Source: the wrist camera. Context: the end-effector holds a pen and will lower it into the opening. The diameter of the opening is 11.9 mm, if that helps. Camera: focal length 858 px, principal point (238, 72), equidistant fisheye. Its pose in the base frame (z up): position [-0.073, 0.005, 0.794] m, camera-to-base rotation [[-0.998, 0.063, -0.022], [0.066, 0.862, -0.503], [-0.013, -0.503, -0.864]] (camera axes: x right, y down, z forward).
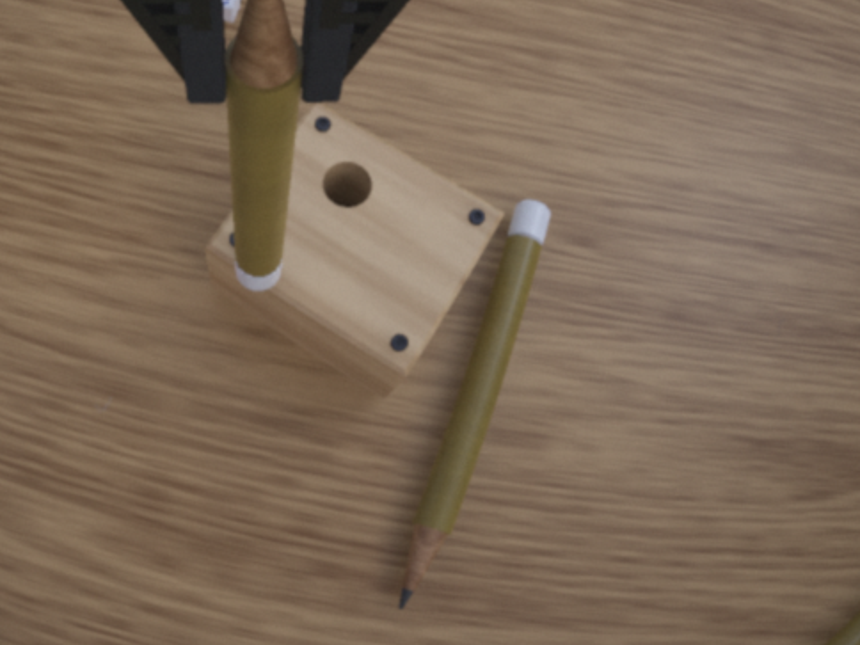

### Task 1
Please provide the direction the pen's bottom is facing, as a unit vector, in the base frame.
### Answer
[0.00, 0.00, -1.00]
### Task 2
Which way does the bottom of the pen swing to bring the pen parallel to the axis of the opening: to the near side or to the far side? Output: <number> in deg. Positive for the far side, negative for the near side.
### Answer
0
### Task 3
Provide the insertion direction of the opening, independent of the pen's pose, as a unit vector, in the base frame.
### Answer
[0.00, 0.00, -1.00]
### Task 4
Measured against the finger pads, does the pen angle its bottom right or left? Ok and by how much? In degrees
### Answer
0°
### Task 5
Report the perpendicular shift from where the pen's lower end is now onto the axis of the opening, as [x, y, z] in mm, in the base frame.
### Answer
[-22.7, -19.9, 0.0]
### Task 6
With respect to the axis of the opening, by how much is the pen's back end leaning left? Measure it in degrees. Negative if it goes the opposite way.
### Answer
0
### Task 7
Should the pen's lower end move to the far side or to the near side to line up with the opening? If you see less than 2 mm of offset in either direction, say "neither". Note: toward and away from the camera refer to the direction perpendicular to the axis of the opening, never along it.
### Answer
Far side
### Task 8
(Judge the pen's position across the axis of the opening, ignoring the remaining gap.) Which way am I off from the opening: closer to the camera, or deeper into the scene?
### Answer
Closer to the camera.
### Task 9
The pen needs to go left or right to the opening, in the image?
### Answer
Right
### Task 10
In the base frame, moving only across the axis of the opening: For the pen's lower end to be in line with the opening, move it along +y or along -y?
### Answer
-y
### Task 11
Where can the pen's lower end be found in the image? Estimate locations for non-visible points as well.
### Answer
(258, 270)
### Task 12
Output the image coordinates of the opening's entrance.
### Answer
(347, 184)
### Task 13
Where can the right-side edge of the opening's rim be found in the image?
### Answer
(372, 188)
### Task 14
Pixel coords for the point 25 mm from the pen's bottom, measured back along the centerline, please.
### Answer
(259, 233)
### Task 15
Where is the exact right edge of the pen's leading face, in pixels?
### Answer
(276, 273)
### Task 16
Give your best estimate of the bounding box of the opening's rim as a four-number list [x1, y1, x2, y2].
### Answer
[322, 161, 372, 207]
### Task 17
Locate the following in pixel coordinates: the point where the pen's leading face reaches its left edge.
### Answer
(240, 267)
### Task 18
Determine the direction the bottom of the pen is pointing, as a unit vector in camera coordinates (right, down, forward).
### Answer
[0.01, 0.50, 0.86]
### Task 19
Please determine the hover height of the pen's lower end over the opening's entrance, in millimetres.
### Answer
1.1 mm
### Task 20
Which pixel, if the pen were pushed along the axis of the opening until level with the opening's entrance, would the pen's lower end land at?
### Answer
(258, 271)
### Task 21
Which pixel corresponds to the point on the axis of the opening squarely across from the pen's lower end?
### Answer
(347, 182)
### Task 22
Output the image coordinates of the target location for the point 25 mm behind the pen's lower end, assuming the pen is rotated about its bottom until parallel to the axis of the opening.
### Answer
(259, 233)
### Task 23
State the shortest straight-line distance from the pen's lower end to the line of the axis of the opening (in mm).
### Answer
30.2 mm
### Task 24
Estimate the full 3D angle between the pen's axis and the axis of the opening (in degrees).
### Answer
0°
